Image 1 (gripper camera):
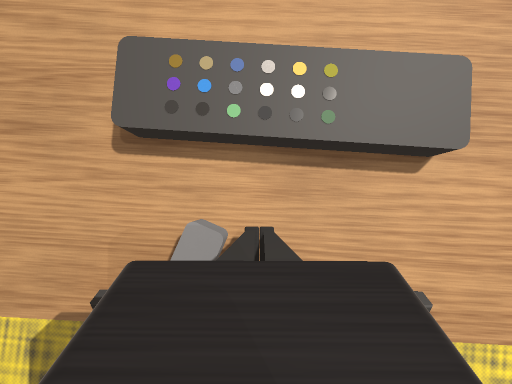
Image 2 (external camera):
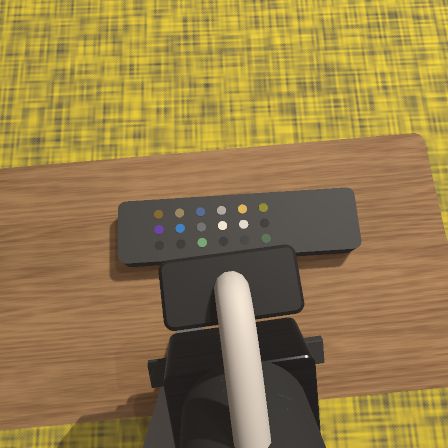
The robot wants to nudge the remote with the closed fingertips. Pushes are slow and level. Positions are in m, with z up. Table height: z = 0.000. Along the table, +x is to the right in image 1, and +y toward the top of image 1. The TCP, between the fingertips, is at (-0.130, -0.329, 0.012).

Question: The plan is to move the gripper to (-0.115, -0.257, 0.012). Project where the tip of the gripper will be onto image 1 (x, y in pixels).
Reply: (287, 99)

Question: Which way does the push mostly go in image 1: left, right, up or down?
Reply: up

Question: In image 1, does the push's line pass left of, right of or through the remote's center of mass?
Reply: Through it

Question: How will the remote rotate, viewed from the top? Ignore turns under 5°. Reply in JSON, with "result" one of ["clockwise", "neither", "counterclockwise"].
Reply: {"result": "neither"}

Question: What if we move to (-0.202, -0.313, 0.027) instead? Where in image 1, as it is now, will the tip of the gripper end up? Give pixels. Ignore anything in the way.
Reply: (107, 202)
